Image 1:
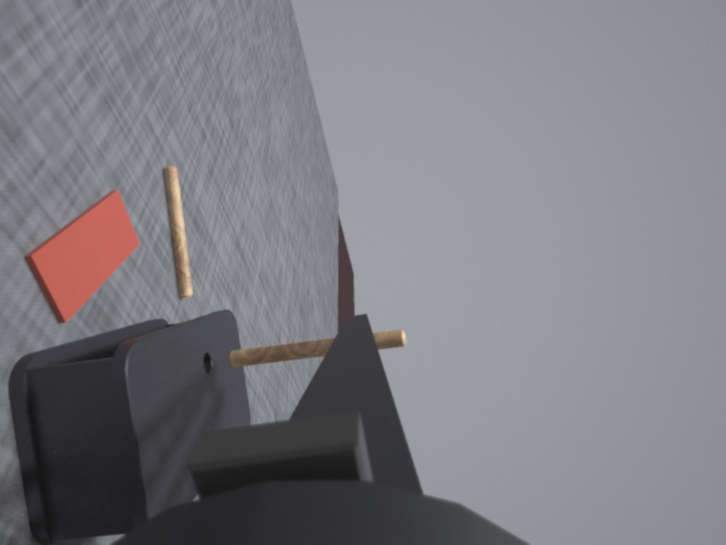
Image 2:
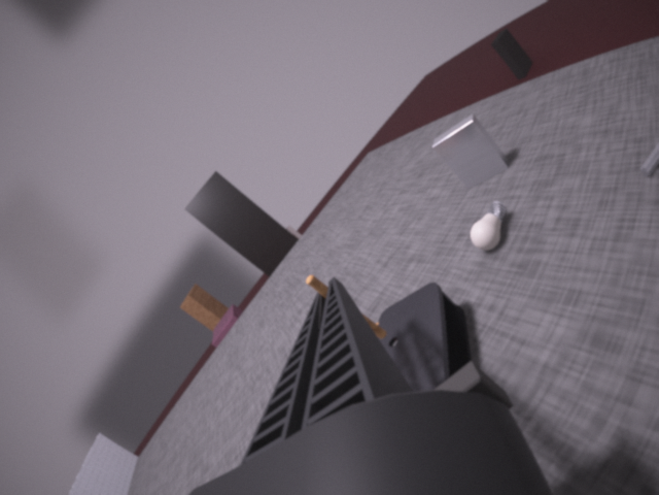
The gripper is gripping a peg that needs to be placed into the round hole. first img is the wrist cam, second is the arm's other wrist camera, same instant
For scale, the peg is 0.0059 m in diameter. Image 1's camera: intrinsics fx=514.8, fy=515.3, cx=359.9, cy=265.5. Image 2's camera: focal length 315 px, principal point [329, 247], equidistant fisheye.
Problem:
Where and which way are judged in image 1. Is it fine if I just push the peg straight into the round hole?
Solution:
Yes. It's lined up and straight, so push it straight in.
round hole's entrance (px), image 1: [208, 362]
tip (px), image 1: [230, 359]
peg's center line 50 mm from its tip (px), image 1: [369, 342]
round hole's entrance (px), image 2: [392, 341]
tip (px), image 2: [384, 335]
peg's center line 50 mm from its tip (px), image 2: [325, 291]
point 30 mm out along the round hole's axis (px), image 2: [360, 317]
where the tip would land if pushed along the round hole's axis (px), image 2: [392, 341]
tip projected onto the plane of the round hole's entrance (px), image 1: [207, 362]
